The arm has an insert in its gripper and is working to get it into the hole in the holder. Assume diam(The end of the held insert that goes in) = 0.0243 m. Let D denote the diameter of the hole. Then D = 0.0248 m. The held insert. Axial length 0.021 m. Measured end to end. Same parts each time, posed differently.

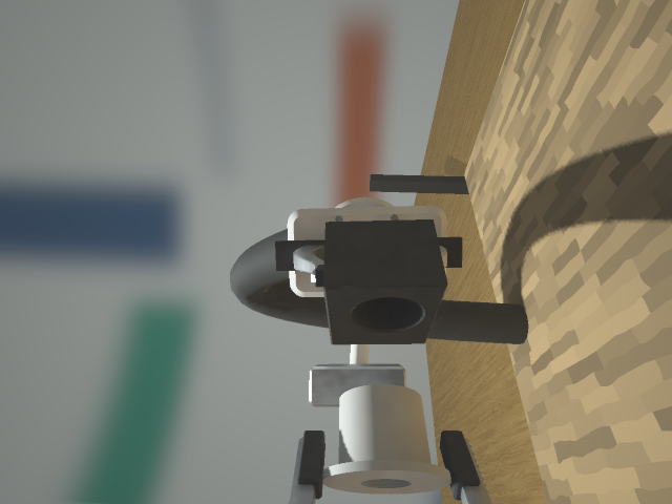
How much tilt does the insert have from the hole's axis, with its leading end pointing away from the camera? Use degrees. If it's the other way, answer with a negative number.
+5

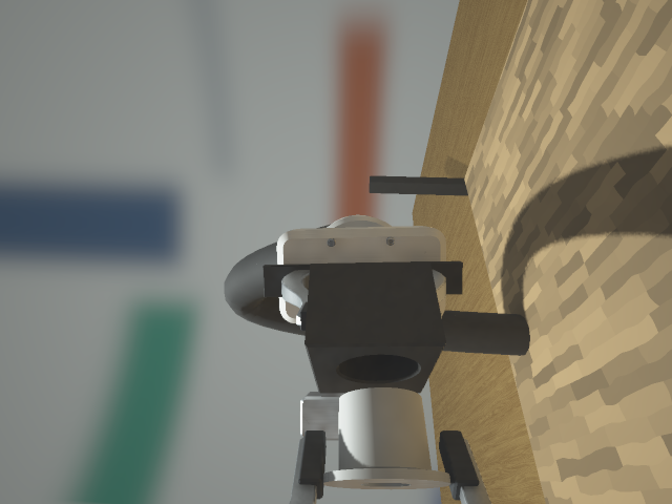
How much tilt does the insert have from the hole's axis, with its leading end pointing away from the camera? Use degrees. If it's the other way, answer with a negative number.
0

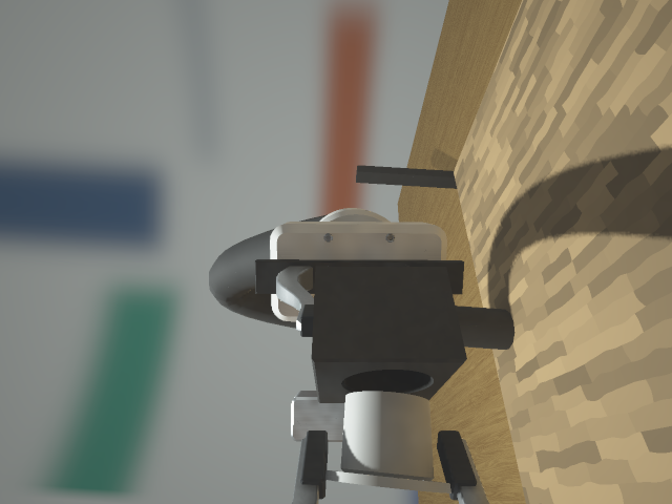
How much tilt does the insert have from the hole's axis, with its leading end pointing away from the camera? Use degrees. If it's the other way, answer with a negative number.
-3

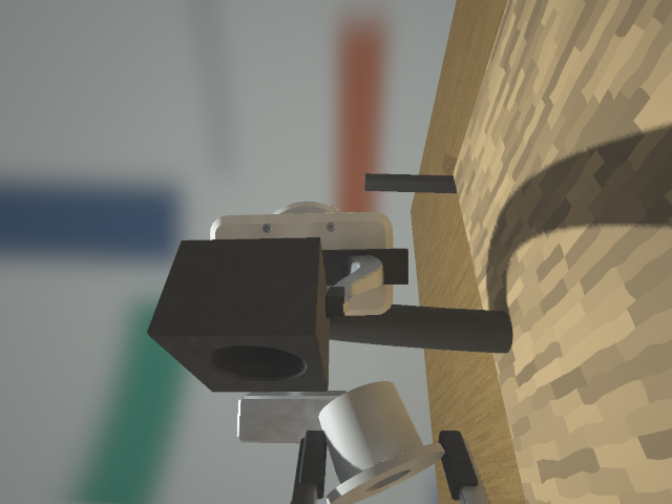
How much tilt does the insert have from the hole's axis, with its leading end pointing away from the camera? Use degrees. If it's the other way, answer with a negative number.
+7

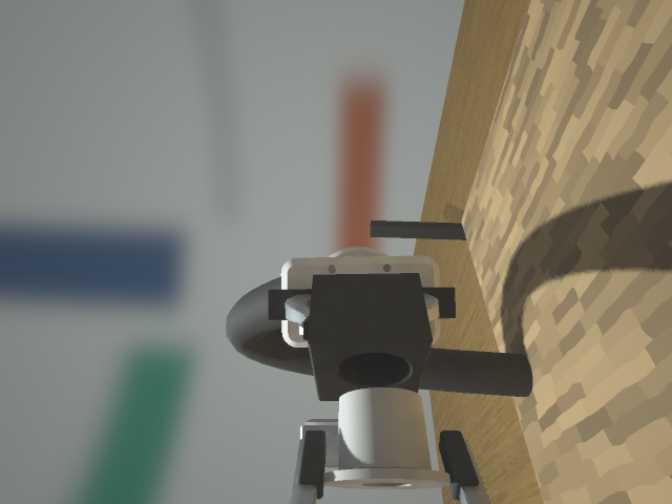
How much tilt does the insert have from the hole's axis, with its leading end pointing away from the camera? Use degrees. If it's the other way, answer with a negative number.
-7

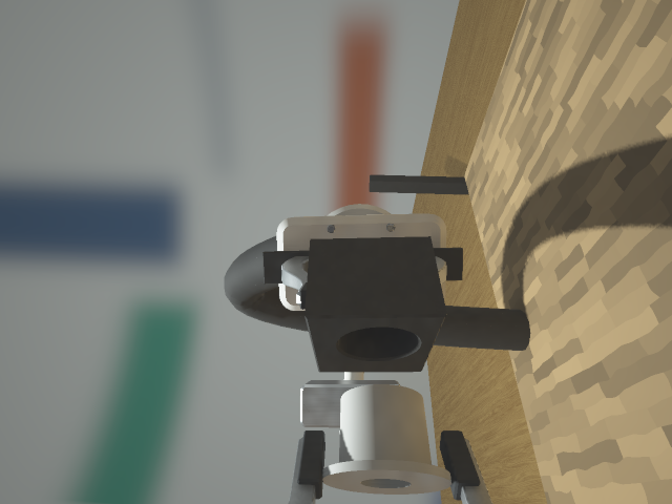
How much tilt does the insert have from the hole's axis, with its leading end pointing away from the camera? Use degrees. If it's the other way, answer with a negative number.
+5

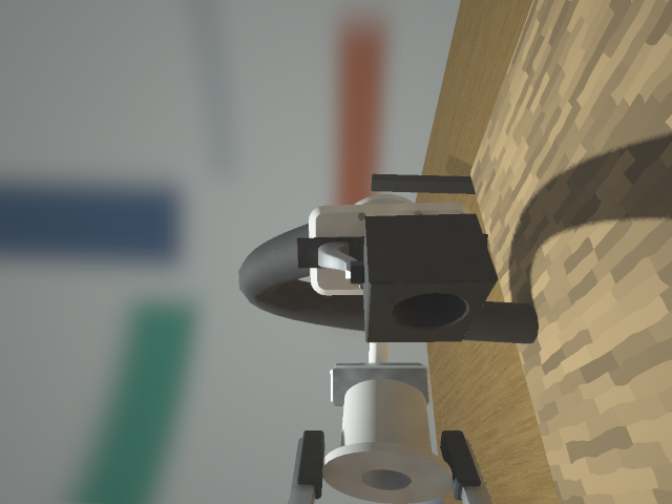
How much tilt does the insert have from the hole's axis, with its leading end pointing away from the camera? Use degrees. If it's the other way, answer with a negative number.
+15

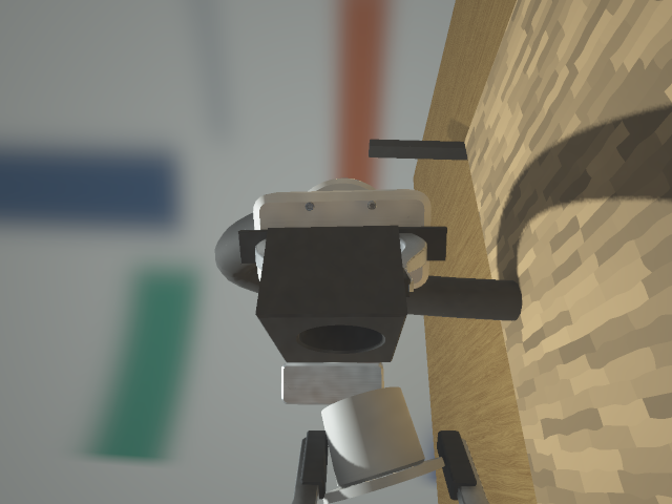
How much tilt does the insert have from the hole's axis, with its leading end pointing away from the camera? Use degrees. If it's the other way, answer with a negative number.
0
